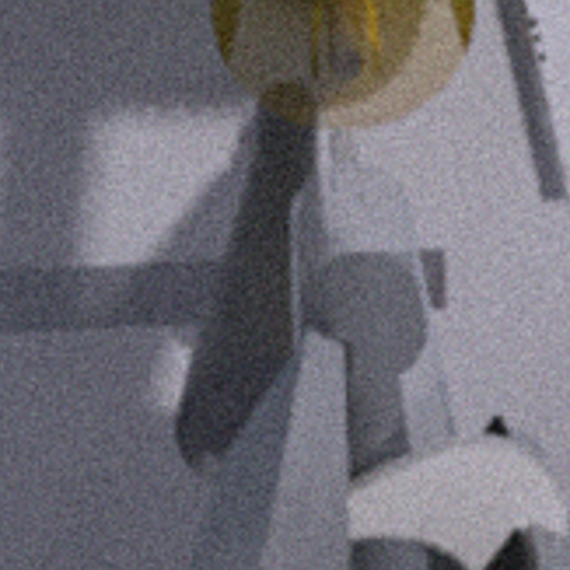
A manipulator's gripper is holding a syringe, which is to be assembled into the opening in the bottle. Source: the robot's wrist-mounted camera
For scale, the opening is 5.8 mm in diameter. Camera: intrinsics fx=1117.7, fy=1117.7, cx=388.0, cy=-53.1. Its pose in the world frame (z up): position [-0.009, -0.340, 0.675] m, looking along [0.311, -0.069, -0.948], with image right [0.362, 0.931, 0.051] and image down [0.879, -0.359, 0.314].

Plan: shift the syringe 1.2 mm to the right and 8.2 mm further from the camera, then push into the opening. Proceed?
Not yet. That move goes the wrong way. Swing the syringe's back end 3° to the left, pivoting on its tip. Move the syringe 1.2 mm to the right and 8.2 mm nearer to the camera. Then push it straight in.
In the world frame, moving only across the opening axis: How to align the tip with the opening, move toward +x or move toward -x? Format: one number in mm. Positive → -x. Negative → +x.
7.3
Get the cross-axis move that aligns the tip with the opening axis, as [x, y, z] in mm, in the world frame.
[-7.3, 4.0, 0.0]
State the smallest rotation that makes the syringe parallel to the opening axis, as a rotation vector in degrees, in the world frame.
[2, -1, 0]
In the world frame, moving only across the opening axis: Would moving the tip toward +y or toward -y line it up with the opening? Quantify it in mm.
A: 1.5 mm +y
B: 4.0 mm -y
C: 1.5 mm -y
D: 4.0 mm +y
D
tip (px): (341, 138)
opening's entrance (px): (346, 64)
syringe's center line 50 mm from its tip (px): (363, 331)
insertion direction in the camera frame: [-0.05, -0.31, 0.95]
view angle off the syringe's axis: 29°
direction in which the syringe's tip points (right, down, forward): [-0.09, -0.32, 0.94]
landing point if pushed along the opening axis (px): (341, 107)
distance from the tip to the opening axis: 8.3 mm
